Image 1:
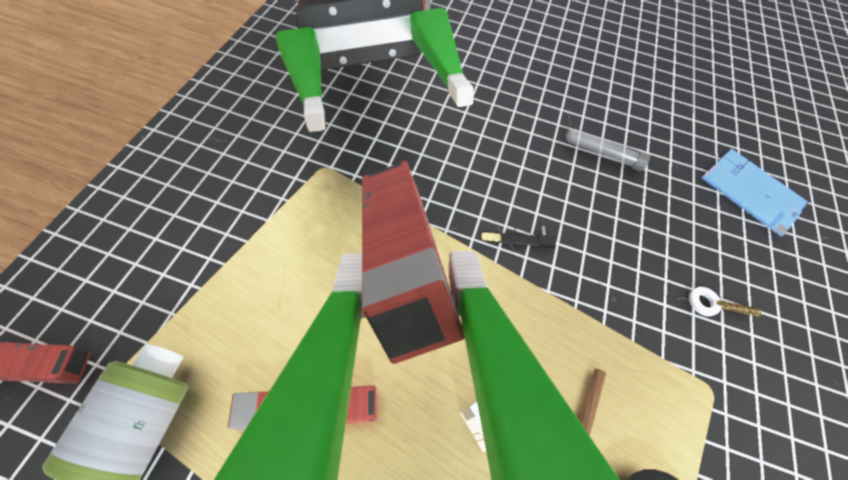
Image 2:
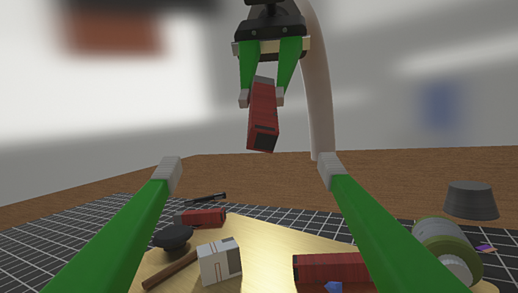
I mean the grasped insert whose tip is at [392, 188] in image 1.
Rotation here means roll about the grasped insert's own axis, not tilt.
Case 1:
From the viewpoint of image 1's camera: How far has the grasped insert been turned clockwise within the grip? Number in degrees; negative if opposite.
-19
